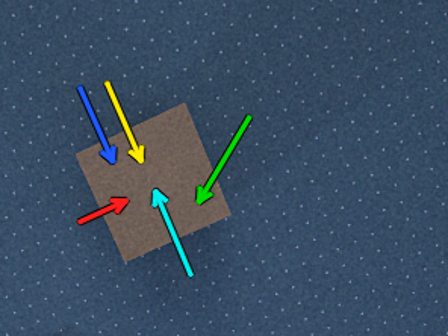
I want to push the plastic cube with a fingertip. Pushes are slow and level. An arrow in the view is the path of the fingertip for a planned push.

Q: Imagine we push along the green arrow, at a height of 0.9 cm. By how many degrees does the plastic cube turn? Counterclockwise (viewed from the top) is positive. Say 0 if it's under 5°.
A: -44
